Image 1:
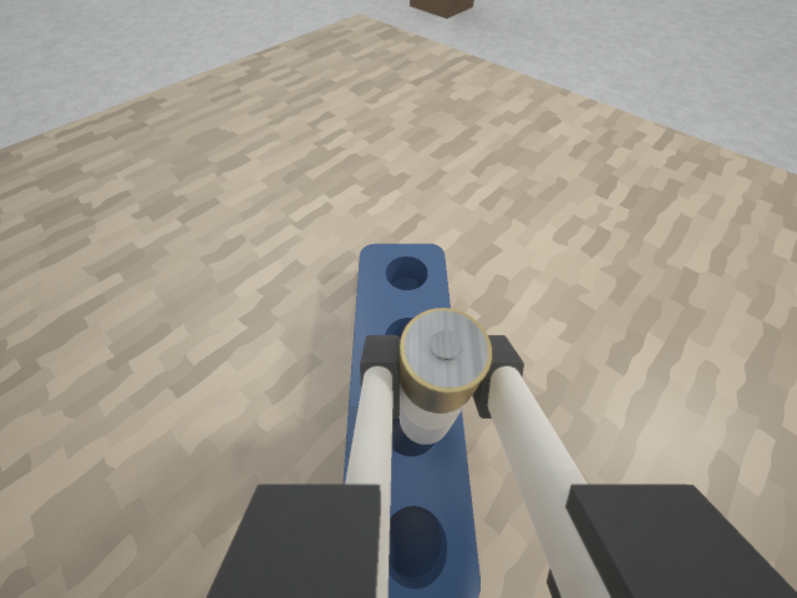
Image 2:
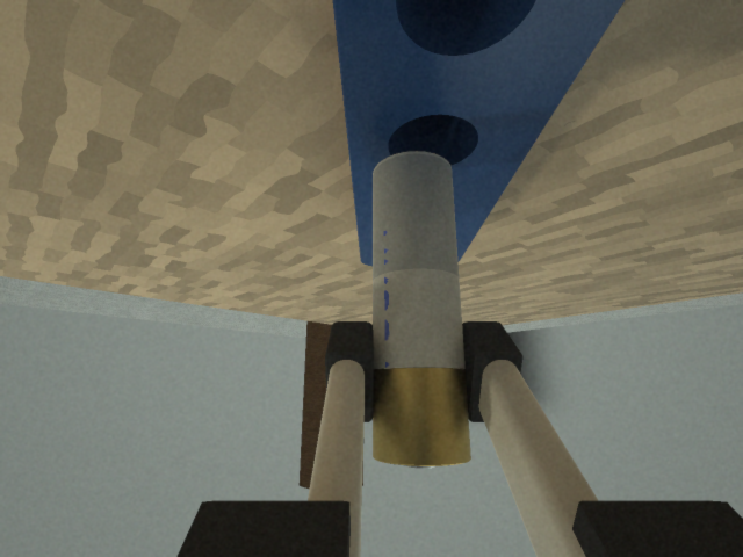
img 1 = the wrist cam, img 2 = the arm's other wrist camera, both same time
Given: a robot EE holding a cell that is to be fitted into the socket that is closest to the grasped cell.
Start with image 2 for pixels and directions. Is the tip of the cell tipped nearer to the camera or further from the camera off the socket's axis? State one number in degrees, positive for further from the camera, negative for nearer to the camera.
0

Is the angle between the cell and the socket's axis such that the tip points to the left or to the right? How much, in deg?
0°

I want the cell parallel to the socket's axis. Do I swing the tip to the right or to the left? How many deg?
0°
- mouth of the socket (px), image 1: (410, 425)
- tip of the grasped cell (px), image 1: (424, 416)
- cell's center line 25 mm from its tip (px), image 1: (429, 400)
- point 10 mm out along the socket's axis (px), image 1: (411, 420)
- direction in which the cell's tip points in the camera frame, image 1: [0.00, 0.54, 0.84]
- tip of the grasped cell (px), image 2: (411, 173)
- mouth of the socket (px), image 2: (432, 145)
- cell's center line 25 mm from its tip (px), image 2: (414, 261)
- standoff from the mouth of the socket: 7 mm
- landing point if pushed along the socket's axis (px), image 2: (411, 149)
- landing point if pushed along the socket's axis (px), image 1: (423, 420)

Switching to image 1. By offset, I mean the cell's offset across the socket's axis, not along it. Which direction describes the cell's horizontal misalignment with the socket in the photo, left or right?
Right

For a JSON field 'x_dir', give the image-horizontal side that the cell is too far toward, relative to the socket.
right
